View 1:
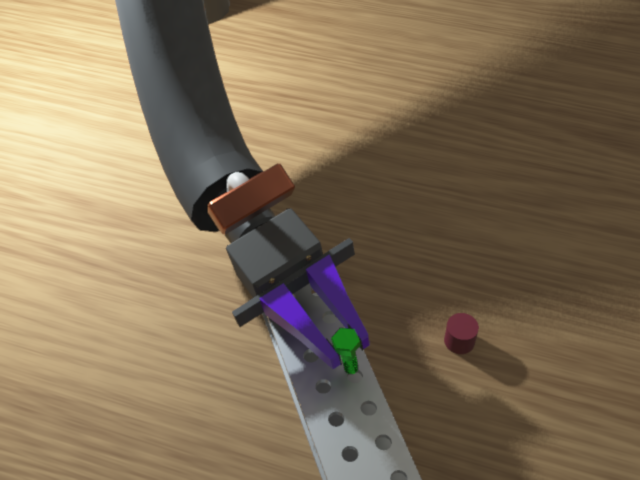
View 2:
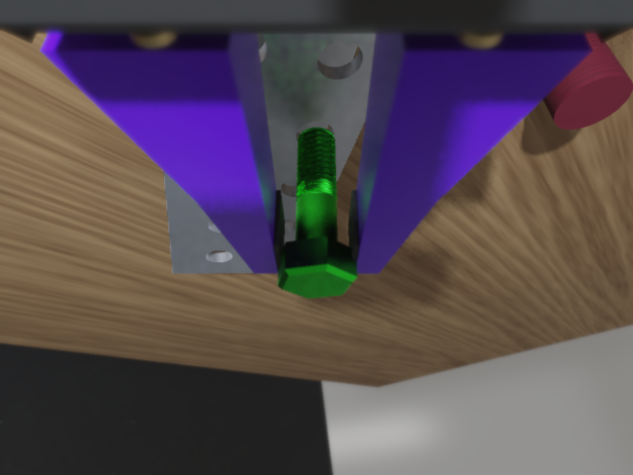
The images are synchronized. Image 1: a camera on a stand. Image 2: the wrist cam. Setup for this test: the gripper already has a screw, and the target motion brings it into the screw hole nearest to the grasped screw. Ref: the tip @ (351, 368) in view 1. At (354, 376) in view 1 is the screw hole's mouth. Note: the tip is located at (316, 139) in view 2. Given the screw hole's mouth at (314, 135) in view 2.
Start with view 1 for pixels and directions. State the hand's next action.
Swing the screw's back end 6 deg to the right and 4 deg further from the camera, pivoting on its tip. Shift the screw 3 mm to the right and 4 mm nearer to the camera. Then guide it straight in.
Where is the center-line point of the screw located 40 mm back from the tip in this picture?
(346, 344)
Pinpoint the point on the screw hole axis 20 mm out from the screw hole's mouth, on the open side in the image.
(355, 363)
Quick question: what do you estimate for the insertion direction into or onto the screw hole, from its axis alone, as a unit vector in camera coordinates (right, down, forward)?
[0.02, 0.63, 0.78]
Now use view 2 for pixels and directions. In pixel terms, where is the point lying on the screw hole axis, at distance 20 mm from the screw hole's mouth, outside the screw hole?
(322, 184)
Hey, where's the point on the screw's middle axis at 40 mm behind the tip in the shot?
(316, 253)
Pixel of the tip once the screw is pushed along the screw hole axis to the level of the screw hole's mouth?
(314, 125)
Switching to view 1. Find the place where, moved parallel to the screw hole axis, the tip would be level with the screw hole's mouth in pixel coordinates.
(351, 371)
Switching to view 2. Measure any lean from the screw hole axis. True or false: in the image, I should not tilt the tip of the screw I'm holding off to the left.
False
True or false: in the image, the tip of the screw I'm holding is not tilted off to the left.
True
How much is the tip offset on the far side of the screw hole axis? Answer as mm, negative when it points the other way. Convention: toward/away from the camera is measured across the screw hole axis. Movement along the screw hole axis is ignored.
-5
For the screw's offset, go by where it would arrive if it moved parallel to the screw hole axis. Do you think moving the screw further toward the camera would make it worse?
Yes
